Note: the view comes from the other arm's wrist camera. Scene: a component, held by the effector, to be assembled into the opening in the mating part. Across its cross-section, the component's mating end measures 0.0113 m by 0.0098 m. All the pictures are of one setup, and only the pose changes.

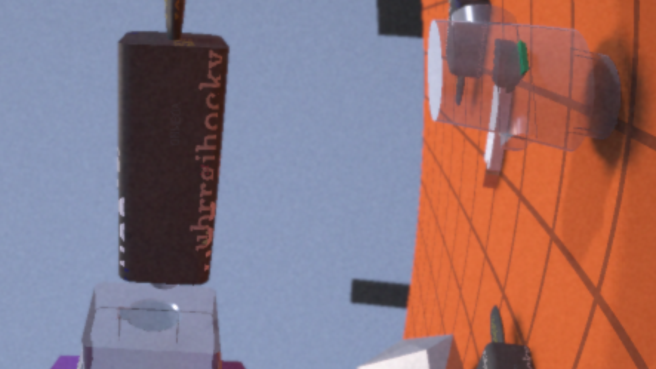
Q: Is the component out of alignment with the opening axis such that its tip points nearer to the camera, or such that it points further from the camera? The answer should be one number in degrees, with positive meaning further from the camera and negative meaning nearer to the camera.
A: 1

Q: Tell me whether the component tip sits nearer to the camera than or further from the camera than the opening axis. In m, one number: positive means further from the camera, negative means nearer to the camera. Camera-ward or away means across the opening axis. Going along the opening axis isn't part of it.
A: 0.0003

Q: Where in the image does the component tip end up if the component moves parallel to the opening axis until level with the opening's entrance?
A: [162, 313]

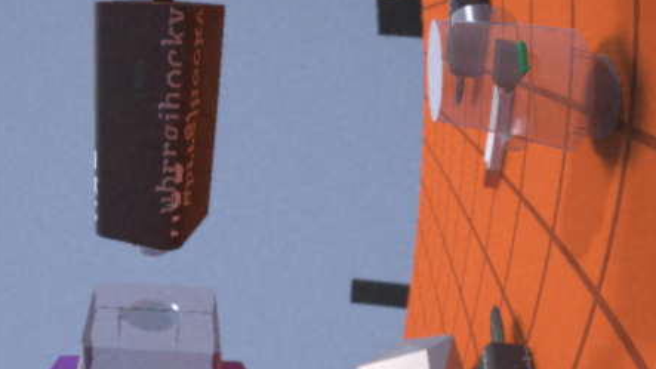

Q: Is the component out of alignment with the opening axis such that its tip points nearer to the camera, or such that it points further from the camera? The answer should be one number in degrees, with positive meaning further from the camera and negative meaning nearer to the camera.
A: 0

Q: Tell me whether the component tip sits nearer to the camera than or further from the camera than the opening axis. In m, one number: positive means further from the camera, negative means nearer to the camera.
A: 0.0025

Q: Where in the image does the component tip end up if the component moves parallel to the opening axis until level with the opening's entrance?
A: [151, 307]
